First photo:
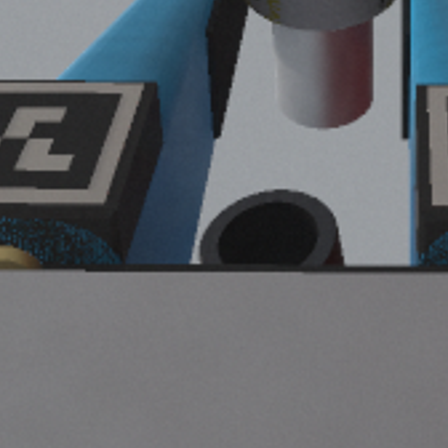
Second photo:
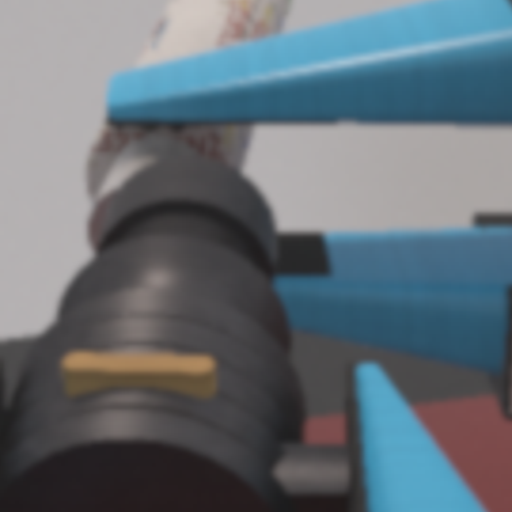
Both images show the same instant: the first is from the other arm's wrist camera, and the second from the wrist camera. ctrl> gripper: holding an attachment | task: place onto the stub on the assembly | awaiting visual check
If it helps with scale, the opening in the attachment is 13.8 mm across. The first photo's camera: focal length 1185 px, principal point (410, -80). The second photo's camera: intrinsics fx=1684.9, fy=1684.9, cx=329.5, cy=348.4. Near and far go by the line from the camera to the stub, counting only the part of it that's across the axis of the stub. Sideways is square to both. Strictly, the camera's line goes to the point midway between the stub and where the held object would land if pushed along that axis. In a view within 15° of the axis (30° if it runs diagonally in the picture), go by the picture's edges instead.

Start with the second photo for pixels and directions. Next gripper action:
Swing the attachment's tail end 4° to the left and 6° toward the viewer, pivoting on its leading end. Shift the attachment 6 mm to the left and 10 mm away from the viewer. Then guide it straight on.
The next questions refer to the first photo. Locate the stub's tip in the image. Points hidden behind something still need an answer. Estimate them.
(325, 94)
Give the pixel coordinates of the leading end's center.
(268, 238)
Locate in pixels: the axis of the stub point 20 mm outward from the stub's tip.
(328, 199)
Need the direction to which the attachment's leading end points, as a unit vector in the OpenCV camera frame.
[-0.10, -0.85, -0.52]
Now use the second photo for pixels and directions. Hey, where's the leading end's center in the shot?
(191, 233)
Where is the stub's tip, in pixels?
(139, 233)
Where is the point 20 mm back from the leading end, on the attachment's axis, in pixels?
(175, 329)
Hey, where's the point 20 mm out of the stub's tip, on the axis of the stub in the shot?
(112, 300)
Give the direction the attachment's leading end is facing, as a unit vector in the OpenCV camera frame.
[0.01, -0.54, 0.84]
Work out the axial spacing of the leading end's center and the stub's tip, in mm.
18
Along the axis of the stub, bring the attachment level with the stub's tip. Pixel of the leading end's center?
(209, 176)
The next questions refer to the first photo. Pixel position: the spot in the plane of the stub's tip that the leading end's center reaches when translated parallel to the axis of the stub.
(260, 140)
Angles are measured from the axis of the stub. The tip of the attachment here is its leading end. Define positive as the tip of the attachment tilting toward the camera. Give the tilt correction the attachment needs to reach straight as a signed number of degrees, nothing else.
3
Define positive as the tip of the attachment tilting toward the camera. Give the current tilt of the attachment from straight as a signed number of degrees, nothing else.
-3
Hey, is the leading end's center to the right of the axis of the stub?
No
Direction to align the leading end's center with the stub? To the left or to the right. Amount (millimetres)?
9 mm right
